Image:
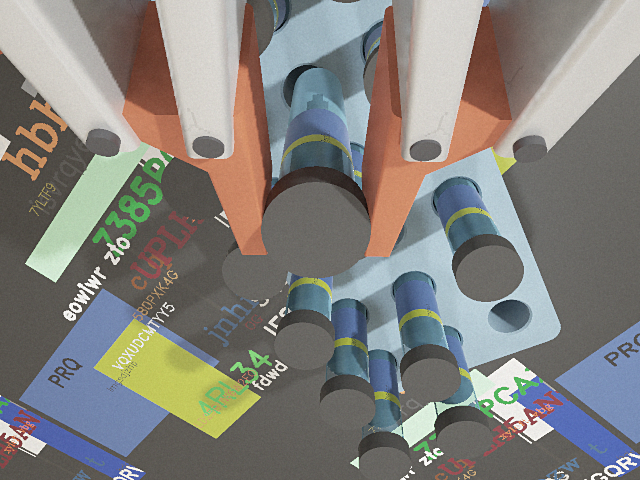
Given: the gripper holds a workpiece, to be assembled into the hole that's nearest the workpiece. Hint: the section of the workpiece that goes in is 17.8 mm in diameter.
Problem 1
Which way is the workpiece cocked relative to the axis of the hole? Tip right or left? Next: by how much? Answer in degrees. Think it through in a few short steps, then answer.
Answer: Tip at [317, 91]
50 mm back along its center line: [317, 136]
If it were straight, that would be at [309, 131]
The difference has a component of 8.3 px right
At about 3.48 px/mm, that's 8.3 / 3.48 = 2.4 mm
Its rear end leans asin(2.4 / 50) = 3° that way, so its tip points left
Final answer: 3° left
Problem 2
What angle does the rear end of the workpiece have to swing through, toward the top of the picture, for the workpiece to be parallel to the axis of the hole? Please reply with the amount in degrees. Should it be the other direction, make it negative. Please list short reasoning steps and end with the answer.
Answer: Tip at [317, 91]
50 mm back along its center line: [317, 136]
If it were straight, that would be at [309, 131]
The difference has a component of 5.0 px toward the bottom of the picture
At about 3.4 px/mm, that's 5.0 / 3.4 = 1.5 mm
Its rear end leans asin(1.5 / 50) = 2° that way, so its tip points toward the top of the picture
Final answer: 2
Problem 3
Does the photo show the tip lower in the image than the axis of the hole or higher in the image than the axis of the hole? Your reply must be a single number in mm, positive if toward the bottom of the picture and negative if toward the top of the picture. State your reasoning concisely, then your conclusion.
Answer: Tip at [317, 91], hole at [307, 91]
Gap along the axis ≈ 7.7 mm
Pushed straight in, it lands at [319, 87]
Its miss has a component of 4.1 px toward the top of the picture
Scale that way ≈ 2.65 px/mm
Offset = 4.1 / 2.65 = 1.5 mm
Final answer: -1.5
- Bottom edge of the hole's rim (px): [308, 116]
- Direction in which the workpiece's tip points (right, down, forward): [0.00, -0.50, 0.87]
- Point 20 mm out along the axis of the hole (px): [303, 104]
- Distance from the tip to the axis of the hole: 4.6 mm
